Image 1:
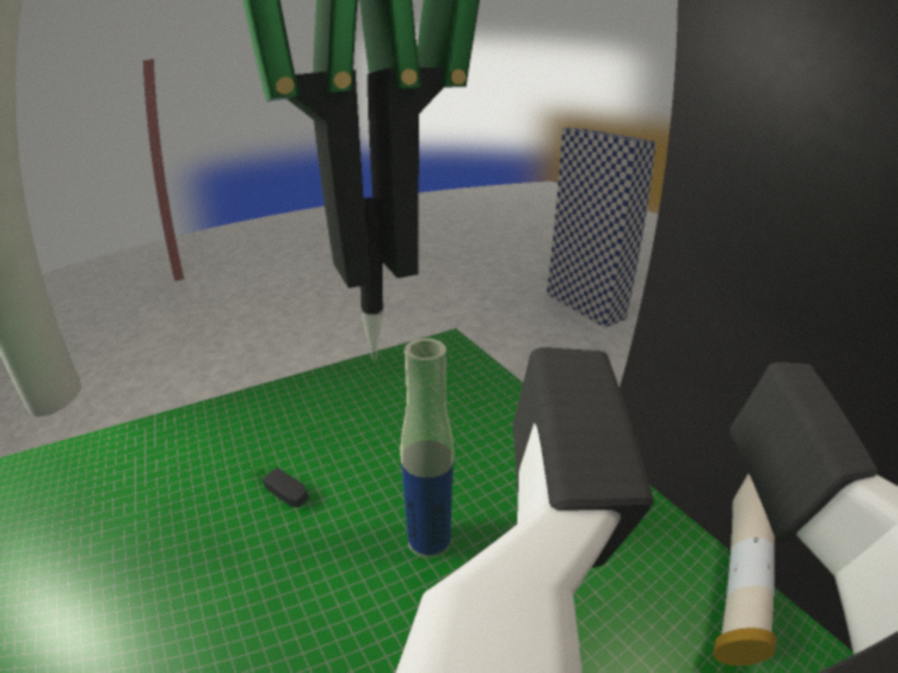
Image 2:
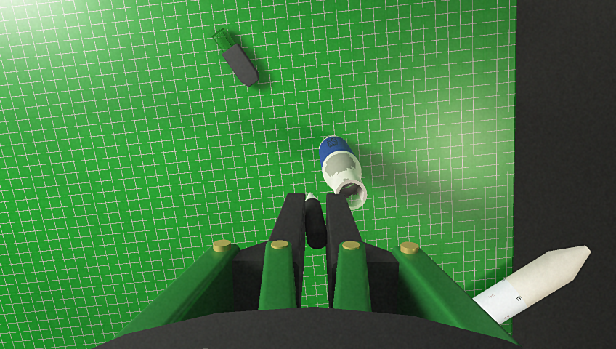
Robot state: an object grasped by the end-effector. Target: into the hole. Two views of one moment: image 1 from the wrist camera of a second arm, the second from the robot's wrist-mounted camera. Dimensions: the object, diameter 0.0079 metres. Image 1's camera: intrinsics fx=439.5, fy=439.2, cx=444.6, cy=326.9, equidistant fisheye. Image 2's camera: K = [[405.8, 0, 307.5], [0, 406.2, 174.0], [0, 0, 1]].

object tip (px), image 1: (374, 359)
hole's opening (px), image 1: (425, 348)
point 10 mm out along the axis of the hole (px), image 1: (425, 326)
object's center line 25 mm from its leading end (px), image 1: (371, 299)
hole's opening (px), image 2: (351, 195)
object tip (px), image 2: (310, 193)
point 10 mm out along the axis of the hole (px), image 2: (353, 200)
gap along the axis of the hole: 0.2 mm
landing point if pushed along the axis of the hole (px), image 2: (310, 193)
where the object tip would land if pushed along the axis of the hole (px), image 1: (374, 359)
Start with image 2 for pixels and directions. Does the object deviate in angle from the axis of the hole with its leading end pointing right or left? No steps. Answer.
left
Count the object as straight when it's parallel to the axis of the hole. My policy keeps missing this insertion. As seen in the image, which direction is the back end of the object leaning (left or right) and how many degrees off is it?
Right, 2 degrees
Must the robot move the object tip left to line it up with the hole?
no
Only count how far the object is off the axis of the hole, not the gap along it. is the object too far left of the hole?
yes
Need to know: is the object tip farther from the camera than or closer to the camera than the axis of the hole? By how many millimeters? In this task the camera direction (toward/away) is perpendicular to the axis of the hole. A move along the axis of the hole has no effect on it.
5.0 mm closer
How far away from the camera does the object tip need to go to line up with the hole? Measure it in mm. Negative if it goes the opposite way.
5.0
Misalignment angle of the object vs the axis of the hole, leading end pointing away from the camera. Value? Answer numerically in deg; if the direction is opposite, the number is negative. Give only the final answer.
-1
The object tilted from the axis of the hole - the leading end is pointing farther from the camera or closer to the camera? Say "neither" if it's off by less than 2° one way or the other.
neither
